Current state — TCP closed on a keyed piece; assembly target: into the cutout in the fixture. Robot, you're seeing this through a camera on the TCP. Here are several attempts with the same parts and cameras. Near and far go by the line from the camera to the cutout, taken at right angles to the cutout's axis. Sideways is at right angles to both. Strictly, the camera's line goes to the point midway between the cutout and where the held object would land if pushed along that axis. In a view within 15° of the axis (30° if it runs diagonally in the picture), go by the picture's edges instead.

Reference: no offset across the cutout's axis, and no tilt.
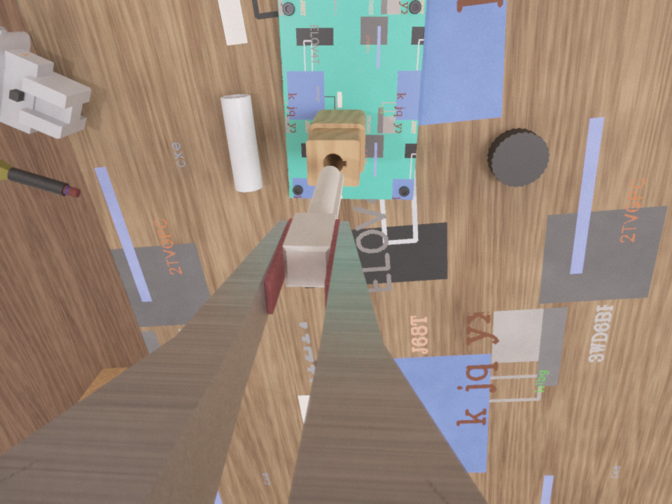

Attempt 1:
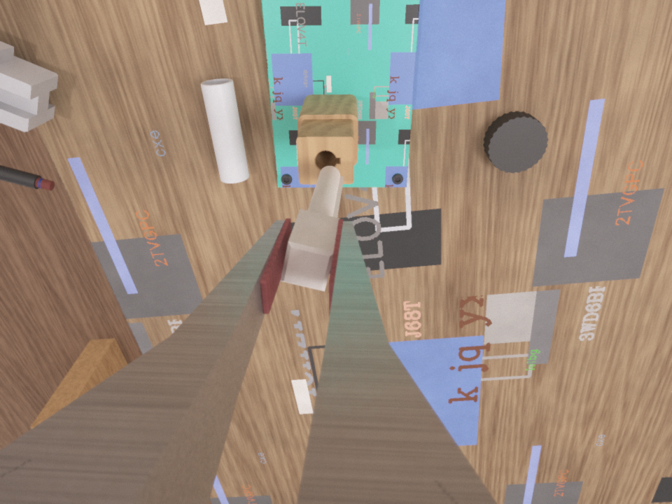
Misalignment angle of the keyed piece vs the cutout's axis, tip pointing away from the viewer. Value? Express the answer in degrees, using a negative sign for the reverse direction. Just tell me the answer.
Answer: 4.7
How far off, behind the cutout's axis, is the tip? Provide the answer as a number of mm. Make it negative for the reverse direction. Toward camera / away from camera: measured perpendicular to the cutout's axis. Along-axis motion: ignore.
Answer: 3.5
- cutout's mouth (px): (325, 161)
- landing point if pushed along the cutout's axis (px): (330, 169)

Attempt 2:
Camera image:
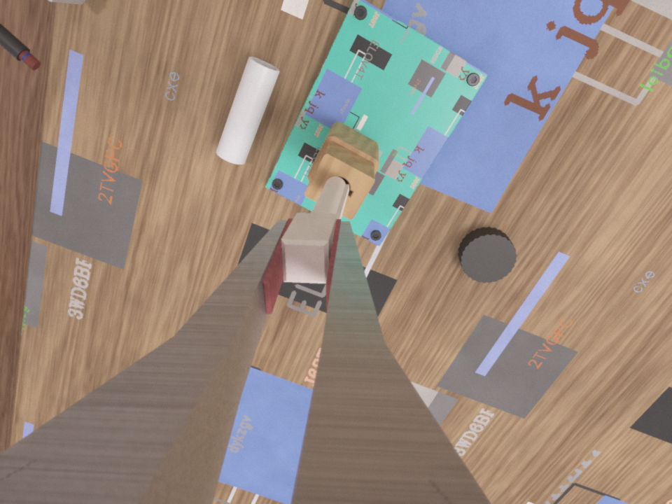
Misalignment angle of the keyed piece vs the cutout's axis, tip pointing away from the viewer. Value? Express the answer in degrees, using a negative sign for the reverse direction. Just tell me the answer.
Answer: 2.5
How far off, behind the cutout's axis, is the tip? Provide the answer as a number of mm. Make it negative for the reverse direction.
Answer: -0.6
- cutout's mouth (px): (339, 187)
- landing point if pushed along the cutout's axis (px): (335, 185)

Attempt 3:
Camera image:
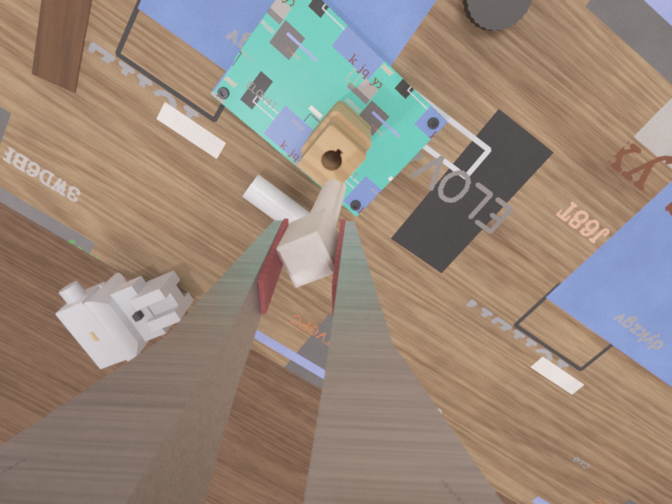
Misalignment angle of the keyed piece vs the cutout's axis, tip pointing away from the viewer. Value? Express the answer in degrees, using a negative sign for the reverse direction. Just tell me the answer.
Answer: 3.8
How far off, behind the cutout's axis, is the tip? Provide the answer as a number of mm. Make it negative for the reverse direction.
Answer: 7.7
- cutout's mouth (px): (331, 160)
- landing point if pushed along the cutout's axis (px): (335, 180)

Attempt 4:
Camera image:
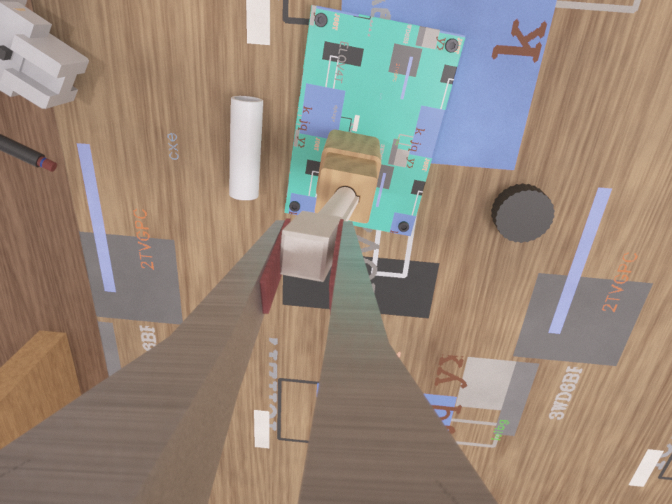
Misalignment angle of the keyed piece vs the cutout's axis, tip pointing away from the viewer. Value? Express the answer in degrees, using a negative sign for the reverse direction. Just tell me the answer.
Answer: 8.0
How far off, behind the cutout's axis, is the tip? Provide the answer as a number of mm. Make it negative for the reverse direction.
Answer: 0.0
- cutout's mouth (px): (345, 196)
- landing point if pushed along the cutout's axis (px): (345, 196)

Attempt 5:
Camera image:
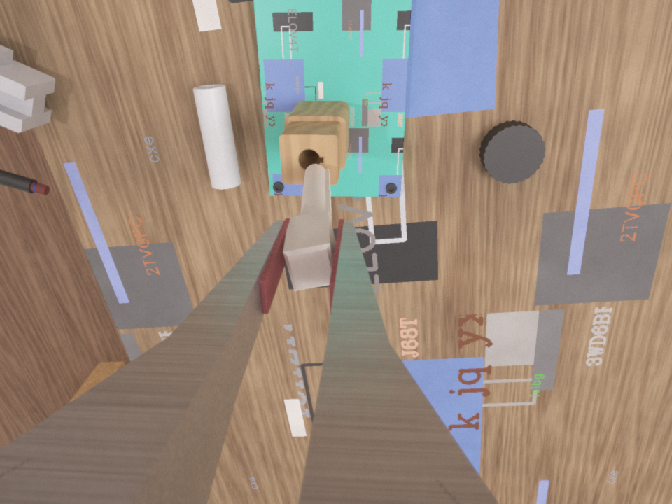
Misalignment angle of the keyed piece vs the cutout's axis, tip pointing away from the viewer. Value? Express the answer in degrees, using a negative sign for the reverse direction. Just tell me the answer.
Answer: 2.0
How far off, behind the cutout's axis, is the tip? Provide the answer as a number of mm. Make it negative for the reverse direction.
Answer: 3.7
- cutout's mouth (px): (309, 160)
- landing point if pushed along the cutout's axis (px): (316, 172)

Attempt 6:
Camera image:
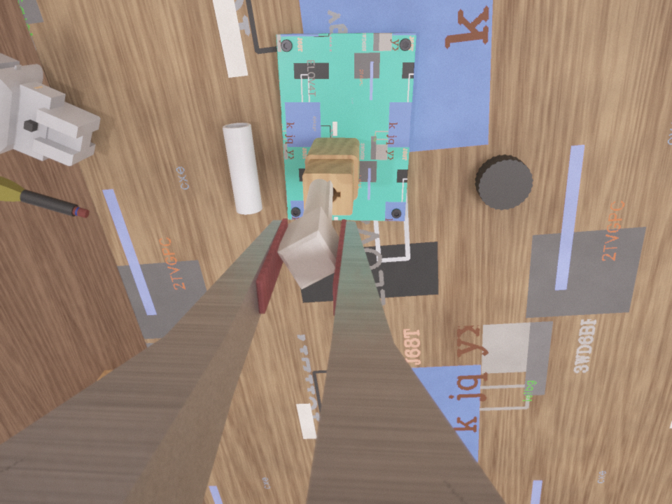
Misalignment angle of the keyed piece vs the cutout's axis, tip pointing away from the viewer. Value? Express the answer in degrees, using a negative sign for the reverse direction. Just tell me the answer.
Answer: 6.3
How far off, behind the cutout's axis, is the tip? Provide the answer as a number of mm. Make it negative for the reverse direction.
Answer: -11.1
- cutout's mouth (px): (327, 194)
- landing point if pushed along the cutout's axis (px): (325, 170)

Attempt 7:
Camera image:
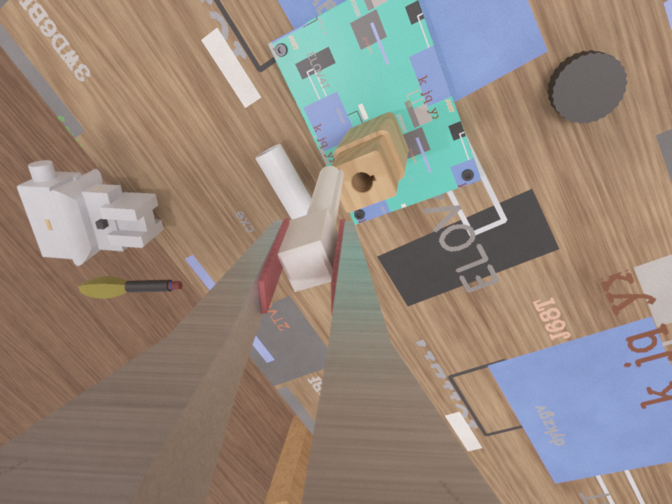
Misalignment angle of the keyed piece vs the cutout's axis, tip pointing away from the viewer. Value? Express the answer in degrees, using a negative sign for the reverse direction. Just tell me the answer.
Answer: 4.3
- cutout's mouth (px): (361, 182)
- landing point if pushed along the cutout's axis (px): (331, 173)
